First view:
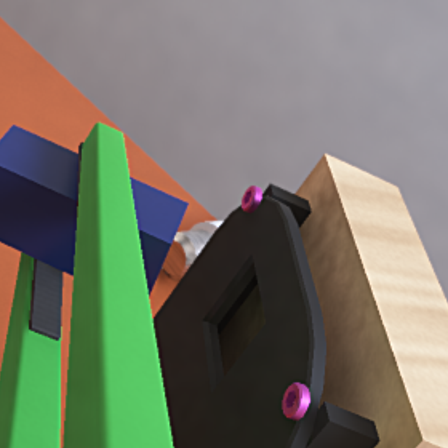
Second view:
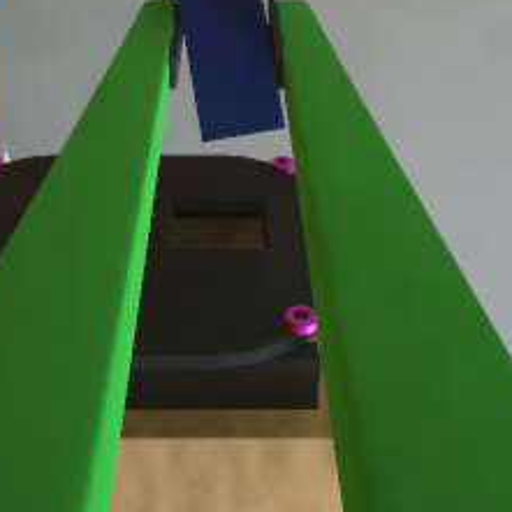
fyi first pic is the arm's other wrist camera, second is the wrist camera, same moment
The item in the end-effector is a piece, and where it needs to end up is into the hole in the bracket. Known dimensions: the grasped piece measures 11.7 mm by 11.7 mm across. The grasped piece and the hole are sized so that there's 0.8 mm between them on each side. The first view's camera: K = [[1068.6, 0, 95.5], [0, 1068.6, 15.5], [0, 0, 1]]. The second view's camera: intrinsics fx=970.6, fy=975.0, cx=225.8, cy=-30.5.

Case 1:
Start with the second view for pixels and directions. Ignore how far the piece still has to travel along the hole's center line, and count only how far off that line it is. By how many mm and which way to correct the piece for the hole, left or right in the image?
4 mm left
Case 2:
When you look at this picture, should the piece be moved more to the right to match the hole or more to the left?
left
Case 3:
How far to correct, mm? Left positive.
4 mm
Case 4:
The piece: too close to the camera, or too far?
Too far
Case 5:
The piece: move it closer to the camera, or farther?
Closer
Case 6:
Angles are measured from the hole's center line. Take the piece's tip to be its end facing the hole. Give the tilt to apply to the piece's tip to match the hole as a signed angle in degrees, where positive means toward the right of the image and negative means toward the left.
-10°
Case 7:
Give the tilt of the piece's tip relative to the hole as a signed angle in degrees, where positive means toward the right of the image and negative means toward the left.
+10°
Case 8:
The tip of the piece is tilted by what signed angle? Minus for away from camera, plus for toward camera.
+18°
